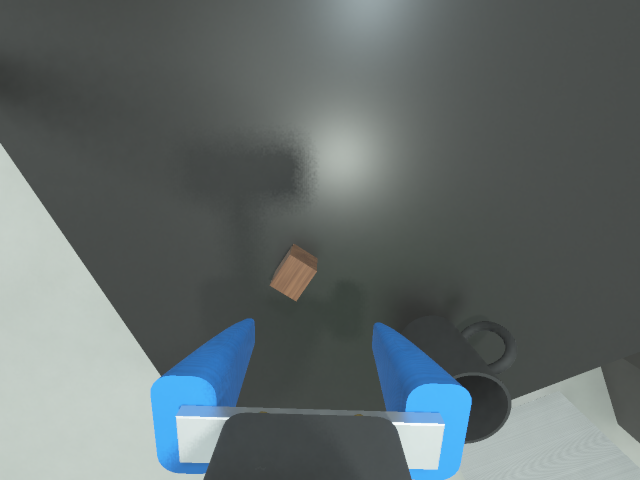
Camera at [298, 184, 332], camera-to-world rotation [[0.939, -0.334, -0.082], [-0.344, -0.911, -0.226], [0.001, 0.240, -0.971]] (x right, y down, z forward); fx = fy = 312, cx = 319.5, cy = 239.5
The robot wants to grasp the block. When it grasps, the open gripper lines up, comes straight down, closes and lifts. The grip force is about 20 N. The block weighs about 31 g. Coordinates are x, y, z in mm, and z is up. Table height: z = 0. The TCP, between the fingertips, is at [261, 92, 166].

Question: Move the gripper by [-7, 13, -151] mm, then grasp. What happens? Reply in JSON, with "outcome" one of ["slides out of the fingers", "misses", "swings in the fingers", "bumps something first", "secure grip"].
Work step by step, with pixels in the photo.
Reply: Open fingertips: [273, 247] and [339, 250]
Their height above the table: 14 mm
Way in: clear.
The fingers overlap it by 29 mm from their tips.
They meet a corner or a slope.
That's too steep for friction to hold.
Answer: {"outcome": "slides out of the fingers"}
